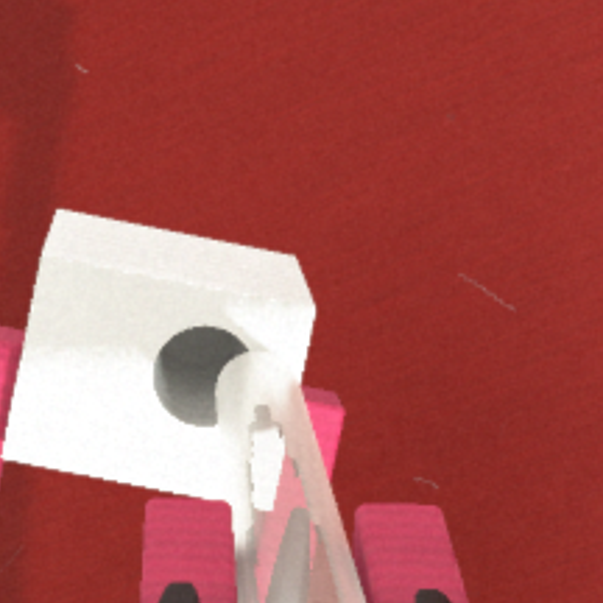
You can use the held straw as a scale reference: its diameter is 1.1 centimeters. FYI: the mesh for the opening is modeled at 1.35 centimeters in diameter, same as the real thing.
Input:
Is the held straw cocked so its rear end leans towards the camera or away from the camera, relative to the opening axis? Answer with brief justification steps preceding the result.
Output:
If it were straight, the held straw would be seen about 17° from end-on
It's seen about 14° from end-on
Its rear end leans 17 - 14 = 3° towards the camera, so its tip points away from the camera
Answer: towards
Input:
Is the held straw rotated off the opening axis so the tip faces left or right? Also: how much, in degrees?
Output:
0°
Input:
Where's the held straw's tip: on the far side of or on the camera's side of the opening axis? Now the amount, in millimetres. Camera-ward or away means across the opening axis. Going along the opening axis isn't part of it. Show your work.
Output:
Tip at (257,392), opening at (204,376)
Gap along the axis ≈ 0.4 mm
Pushed straight in, it lands at (257,392)
Its miss has a component of 22.7 px away from the camera
Scale that way ≈ 7.52 px/mm
Offset = 22.7 / 7.52 = 3.0 mm
Answer: far side, 3.0 mm
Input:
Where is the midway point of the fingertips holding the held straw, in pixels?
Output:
(291,546)
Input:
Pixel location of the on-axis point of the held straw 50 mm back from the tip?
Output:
(281,515)
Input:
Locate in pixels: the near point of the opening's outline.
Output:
(196,326)
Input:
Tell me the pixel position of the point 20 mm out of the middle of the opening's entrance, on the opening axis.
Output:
(208,424)
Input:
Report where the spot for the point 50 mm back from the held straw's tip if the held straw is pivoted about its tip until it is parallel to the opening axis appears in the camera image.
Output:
(287,537)
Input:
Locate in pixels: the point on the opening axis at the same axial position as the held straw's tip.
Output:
(204,377)
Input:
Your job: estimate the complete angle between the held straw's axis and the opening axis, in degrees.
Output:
3°
